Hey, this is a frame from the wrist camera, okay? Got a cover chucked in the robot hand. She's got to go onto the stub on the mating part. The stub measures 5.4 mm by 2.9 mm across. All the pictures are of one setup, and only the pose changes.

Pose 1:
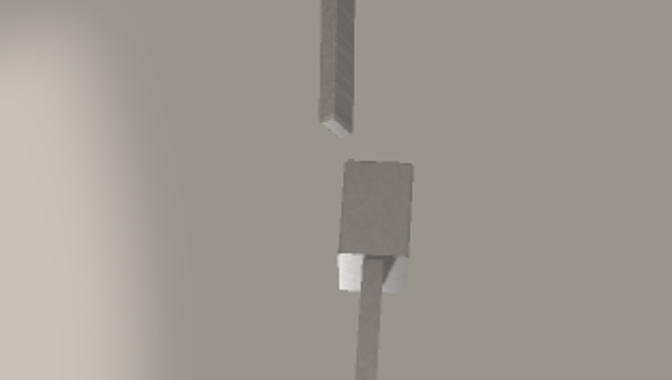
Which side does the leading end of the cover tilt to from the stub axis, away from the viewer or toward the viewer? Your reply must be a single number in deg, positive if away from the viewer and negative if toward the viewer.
+1
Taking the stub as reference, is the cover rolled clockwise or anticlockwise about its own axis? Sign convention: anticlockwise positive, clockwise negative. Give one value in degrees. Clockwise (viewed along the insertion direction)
-32
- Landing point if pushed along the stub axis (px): (378, 119)
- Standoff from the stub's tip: 10 mm

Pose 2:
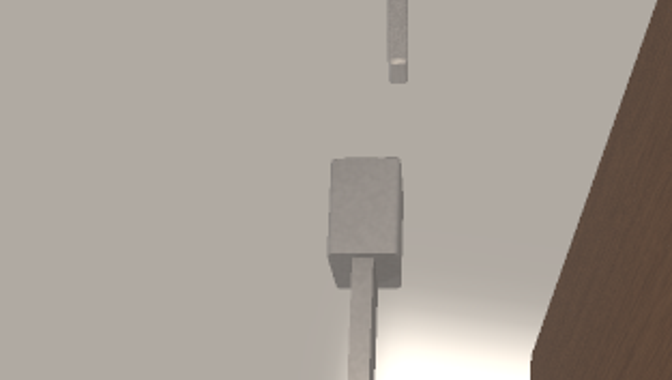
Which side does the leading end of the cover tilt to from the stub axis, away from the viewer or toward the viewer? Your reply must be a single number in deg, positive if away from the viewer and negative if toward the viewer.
0
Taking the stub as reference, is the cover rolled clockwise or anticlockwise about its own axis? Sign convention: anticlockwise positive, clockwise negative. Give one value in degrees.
+1
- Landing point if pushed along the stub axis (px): (368, 64)
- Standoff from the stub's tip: 17 mm

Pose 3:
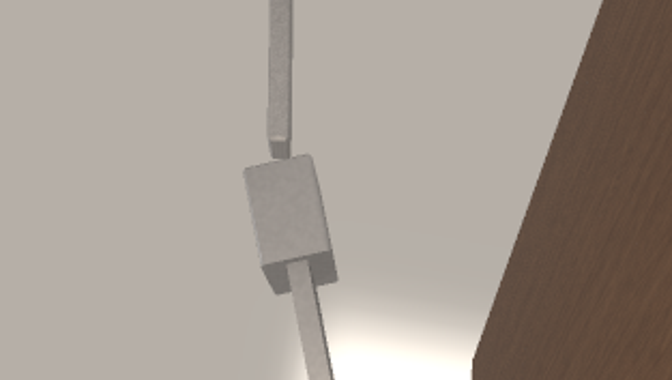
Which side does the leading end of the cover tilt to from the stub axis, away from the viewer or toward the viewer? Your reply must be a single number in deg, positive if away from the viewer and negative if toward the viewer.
-1
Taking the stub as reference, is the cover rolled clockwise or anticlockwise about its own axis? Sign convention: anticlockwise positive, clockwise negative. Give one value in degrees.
+4
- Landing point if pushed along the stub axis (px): (283, 155)
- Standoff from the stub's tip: 4 mm

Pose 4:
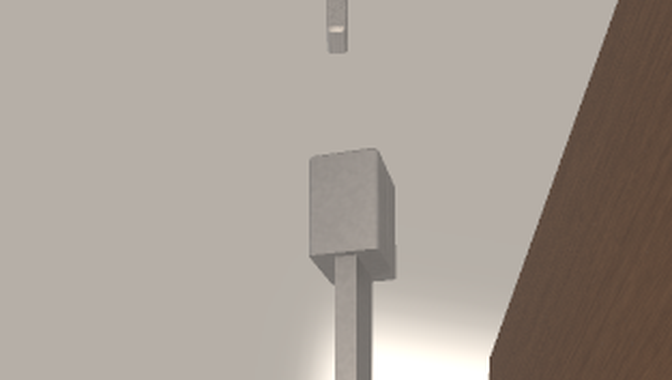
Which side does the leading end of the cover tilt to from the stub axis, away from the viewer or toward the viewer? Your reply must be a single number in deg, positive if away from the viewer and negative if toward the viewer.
-3
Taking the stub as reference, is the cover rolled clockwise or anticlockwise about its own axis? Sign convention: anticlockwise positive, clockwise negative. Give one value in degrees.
+13
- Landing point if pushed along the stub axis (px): (354, 43)
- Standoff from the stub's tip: 19 mm
